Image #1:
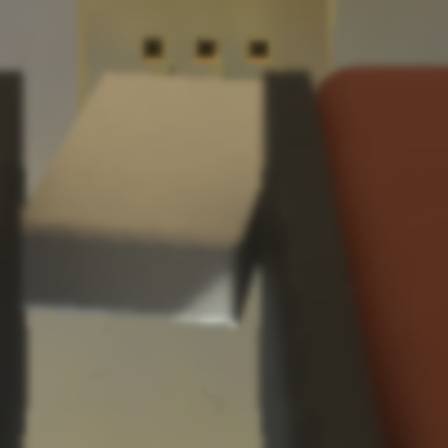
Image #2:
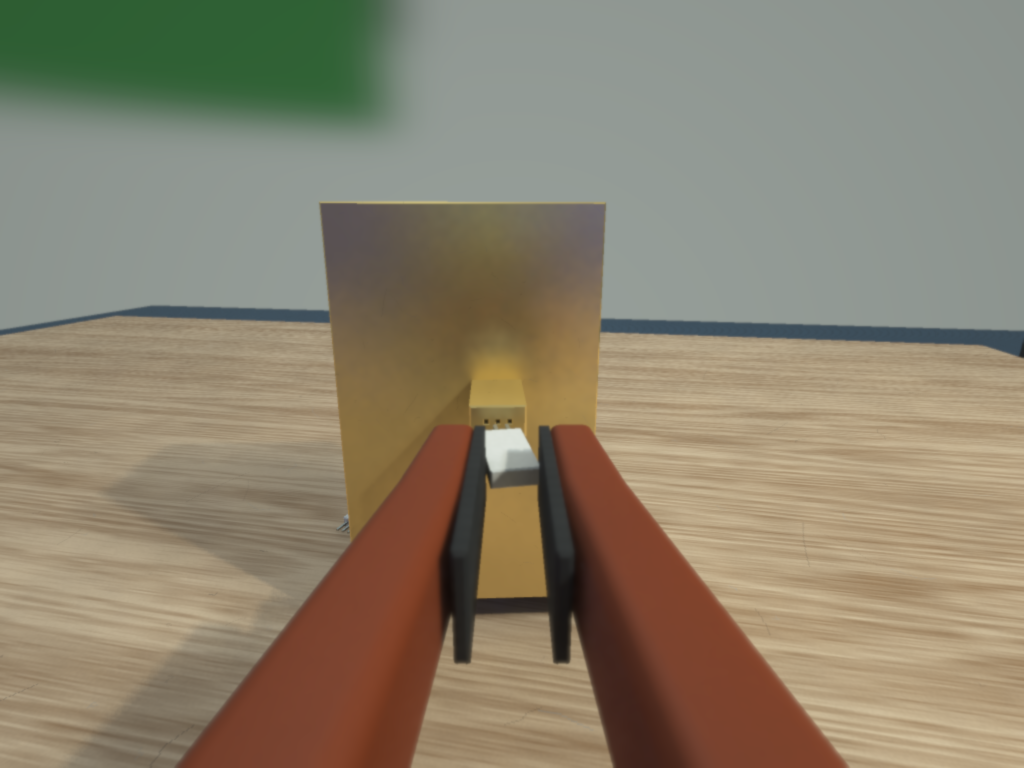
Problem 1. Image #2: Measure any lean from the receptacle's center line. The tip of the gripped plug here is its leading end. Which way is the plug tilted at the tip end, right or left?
Left
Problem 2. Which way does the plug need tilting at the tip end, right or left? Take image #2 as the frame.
Right
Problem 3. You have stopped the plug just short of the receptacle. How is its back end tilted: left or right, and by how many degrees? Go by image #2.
Right, 8°
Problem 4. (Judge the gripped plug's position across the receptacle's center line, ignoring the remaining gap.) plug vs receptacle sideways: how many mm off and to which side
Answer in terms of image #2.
0.7 mm, left
